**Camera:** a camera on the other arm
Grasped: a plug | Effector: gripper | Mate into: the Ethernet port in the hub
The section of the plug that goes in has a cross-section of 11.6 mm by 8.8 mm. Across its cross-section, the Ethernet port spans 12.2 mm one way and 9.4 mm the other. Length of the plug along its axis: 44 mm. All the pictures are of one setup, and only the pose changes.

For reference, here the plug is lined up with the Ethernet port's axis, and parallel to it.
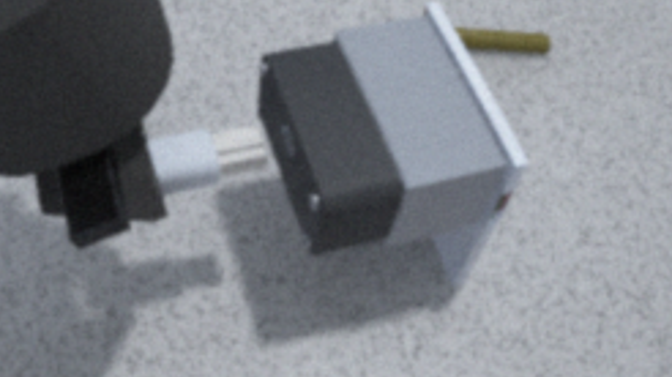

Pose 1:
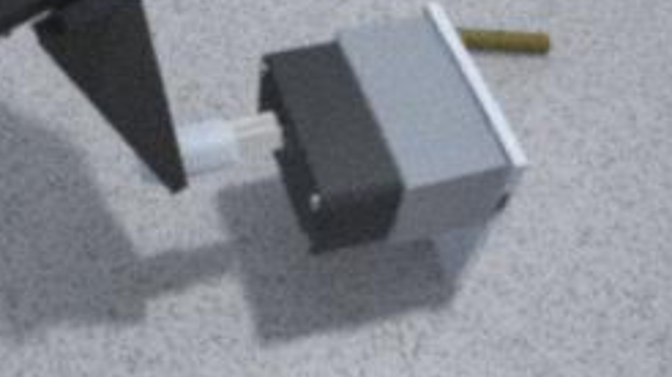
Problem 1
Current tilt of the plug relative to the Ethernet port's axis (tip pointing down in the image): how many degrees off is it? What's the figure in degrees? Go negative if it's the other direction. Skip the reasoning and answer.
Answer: -2

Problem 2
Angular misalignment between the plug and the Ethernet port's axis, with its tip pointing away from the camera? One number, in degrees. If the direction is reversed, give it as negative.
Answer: 1

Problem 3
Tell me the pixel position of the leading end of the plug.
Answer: [276, 130]

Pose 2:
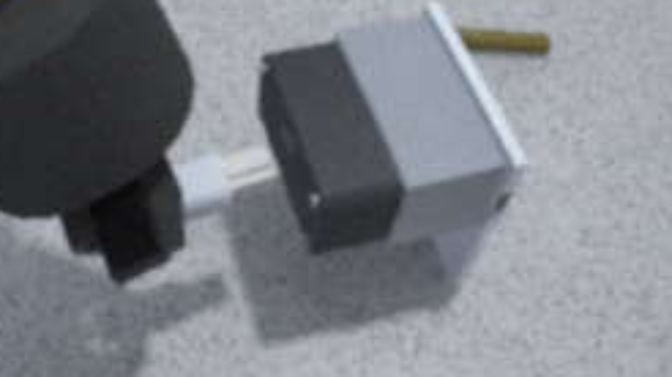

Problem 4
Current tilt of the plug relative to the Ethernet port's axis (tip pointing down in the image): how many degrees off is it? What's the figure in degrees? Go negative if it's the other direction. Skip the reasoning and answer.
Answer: -6

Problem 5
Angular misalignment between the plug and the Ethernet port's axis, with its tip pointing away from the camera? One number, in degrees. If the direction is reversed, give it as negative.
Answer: 4

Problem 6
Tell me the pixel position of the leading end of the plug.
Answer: [270, 165]

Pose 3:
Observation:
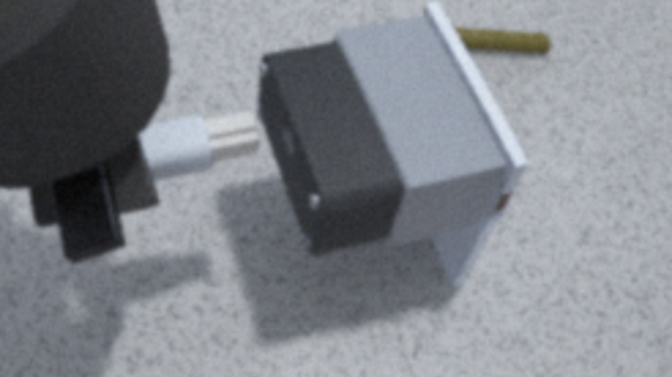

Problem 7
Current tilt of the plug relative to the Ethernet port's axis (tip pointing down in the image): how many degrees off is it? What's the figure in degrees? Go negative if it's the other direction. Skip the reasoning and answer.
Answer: 0

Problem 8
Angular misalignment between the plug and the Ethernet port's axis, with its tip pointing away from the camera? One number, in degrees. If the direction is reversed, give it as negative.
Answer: 0

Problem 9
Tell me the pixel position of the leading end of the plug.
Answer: [253, 132]
